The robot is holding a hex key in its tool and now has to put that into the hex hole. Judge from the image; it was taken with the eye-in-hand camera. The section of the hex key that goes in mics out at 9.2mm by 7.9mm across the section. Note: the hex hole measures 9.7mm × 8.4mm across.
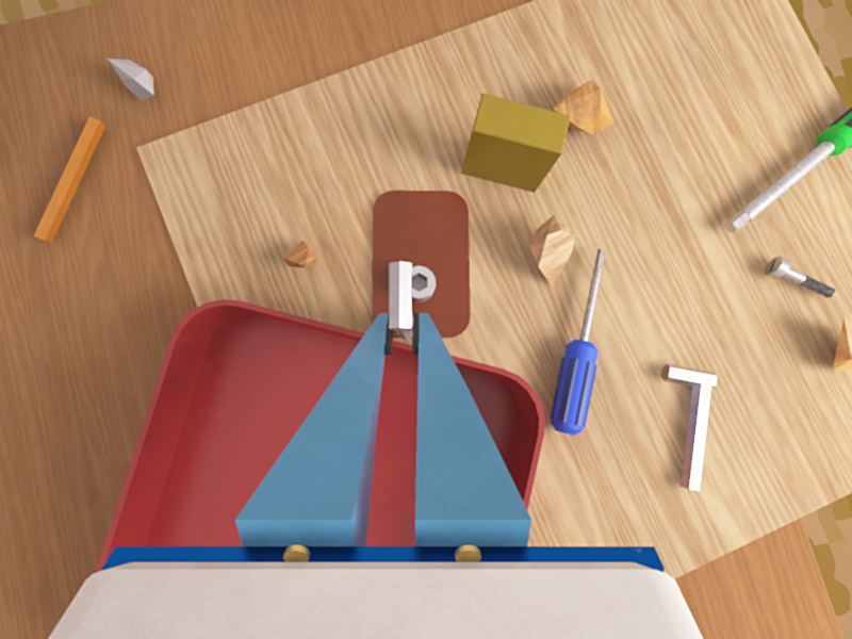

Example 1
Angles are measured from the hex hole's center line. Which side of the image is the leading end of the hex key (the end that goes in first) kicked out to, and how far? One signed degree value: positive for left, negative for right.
-2.4°

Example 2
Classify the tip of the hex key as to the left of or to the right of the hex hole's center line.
Left

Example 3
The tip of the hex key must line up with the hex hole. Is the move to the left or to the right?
Right

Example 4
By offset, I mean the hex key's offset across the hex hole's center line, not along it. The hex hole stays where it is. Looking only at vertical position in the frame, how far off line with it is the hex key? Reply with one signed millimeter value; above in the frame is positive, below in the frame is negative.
-24 mm

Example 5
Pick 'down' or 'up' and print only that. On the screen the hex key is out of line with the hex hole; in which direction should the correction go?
up

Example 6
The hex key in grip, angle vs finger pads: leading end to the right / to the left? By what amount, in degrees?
Right, 0.3°

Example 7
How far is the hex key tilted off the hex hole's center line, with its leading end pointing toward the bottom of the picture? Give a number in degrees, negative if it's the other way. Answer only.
-0.1

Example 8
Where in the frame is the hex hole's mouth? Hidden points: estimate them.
[419, 282]

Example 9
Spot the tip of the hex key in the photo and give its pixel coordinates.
[406, 330]

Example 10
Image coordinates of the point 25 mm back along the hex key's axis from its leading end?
[404, 325]

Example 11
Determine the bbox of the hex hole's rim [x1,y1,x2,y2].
[410, 273, 427, 291]

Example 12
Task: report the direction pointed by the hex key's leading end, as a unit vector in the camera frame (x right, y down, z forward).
[0.01, 0.11, 0.99]

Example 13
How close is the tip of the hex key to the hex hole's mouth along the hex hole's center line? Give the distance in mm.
Unclear when looking along the axis: roughly 0 to 13 mm. A side view would help.

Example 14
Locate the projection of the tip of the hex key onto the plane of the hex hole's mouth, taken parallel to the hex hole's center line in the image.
[406, 331]

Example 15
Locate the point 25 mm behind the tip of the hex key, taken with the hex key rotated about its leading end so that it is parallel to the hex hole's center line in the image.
[406, 325]
